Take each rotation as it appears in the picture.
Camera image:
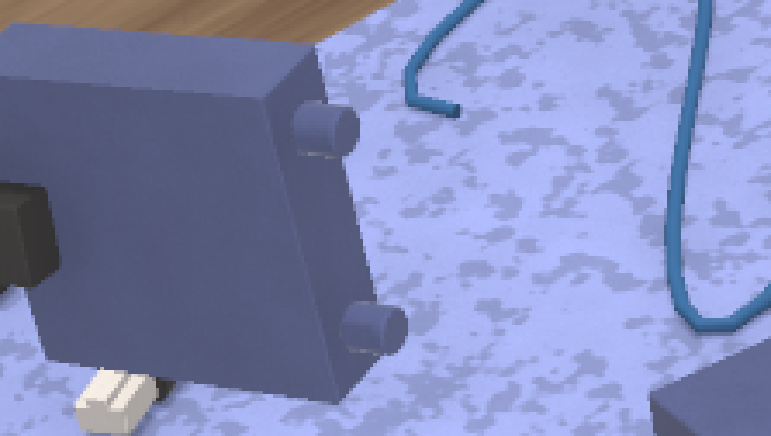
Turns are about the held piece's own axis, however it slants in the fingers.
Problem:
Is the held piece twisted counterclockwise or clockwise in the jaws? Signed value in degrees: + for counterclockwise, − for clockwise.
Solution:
8
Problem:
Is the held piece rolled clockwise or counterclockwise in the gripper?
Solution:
counterclockwise
